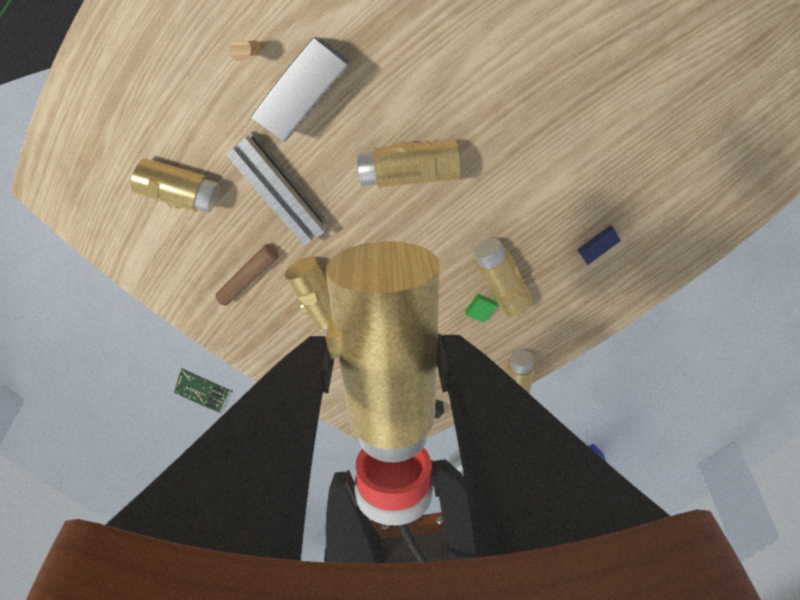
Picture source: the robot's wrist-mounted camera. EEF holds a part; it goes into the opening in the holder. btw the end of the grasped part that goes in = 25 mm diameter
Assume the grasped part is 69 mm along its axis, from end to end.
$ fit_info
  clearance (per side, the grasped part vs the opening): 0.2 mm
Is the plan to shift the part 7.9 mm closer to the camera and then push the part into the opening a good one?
Not yet. That move goes the wrong way. Tilt the part's rear end 4° farther from the camera, pivoting on its leading end. Move the part 7.9 mm farther from the camera. Then slide it straight in.
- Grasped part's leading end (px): (393, 435)
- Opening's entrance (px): (393, 463)
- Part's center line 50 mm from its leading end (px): (386, 324)
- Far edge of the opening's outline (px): (393, 441)
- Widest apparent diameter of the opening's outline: 60 px
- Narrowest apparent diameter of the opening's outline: 45 px
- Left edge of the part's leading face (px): (360, 436)
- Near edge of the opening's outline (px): (393, 487)
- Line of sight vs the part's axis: 39°
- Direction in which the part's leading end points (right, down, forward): [0.03, 0.85, 0.53]
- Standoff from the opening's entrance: 26.2 mm
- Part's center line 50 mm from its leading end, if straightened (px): (391, 317)
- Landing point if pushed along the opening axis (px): (393, 478)
